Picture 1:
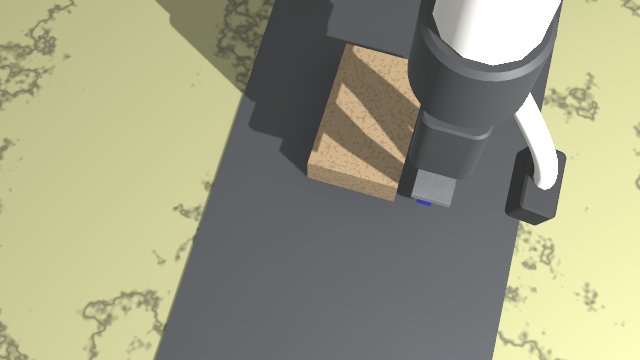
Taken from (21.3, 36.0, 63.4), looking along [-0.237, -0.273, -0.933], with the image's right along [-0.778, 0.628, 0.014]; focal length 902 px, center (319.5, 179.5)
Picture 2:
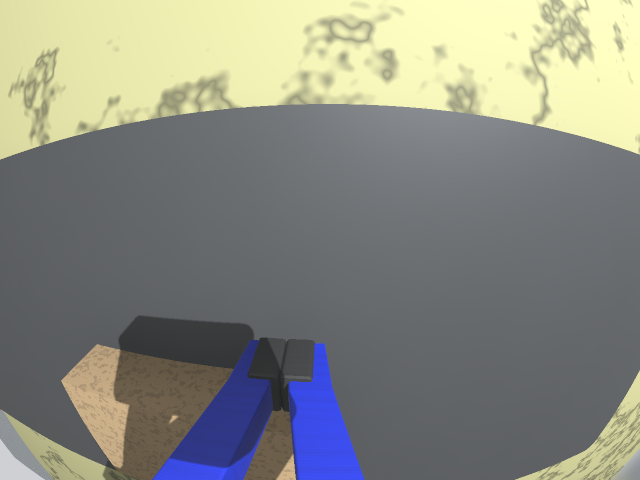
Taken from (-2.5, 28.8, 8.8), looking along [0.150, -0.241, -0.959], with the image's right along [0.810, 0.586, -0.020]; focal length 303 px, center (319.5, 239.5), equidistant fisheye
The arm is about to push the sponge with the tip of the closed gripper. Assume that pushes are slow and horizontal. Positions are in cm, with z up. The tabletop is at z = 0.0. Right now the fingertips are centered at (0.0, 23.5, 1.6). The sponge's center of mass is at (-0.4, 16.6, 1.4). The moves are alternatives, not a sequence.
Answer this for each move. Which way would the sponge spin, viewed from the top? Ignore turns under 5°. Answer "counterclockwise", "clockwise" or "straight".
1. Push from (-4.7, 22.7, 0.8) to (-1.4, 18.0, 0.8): straight
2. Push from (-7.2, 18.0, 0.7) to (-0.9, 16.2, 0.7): counterclockwise
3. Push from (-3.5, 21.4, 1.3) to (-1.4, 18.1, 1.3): straight
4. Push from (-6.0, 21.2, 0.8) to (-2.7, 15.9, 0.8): counterclockwise
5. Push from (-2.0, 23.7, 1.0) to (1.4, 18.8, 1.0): clockwise
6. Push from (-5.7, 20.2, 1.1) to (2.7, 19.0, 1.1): clockwise
